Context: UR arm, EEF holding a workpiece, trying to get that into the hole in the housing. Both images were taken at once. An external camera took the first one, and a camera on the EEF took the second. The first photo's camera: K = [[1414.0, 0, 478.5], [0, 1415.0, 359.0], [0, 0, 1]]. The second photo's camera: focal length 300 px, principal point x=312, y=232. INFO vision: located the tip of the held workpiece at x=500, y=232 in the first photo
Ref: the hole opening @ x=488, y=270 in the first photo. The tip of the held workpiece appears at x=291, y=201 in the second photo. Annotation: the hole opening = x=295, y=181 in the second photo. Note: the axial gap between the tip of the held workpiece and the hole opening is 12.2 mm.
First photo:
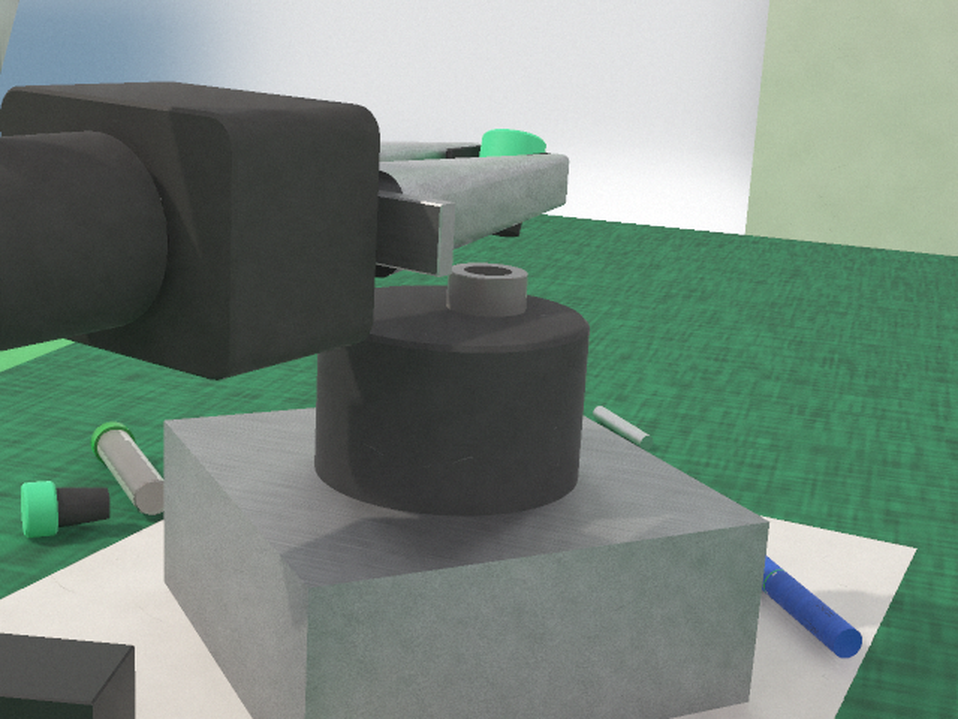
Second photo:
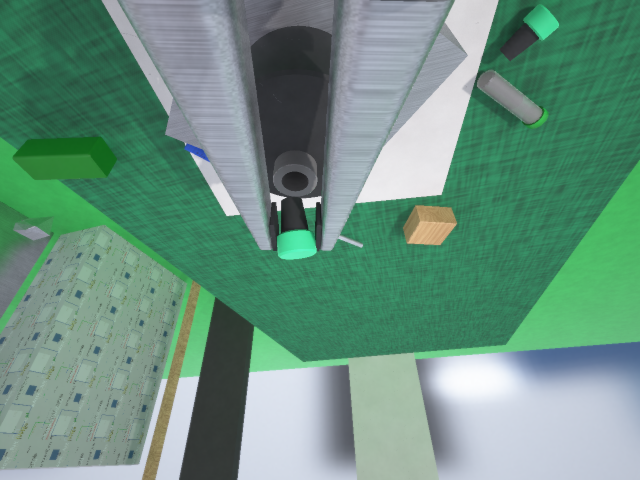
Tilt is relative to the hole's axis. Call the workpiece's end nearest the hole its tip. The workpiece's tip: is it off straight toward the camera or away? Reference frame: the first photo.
Toward, by 21°.
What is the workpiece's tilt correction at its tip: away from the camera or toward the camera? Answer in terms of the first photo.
The tip needs 21° away from the camera.
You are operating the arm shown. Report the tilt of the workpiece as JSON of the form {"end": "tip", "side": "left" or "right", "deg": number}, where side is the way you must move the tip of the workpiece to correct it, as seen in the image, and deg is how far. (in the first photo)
{"end": "tip", "side": "right", "deg": 5}
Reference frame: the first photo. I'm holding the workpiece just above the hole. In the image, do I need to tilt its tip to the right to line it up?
Yes
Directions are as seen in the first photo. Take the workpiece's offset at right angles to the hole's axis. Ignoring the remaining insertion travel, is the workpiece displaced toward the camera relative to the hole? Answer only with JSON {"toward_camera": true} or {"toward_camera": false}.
{"toward_camera": false}
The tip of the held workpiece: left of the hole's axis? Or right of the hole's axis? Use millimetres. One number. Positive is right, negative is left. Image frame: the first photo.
3.2
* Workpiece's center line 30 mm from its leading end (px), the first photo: x=514, y=141
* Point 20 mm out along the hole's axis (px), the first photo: x=491, y=208
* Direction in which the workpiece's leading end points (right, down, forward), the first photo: [-0.15, 0.98, -0.11]
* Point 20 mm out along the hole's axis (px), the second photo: x=294, y=207
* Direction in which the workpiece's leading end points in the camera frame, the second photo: [-0.12, -0.95, 0.27]
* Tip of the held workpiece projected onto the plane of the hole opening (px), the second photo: x=292, y=185
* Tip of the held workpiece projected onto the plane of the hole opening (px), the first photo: x=498, y=270
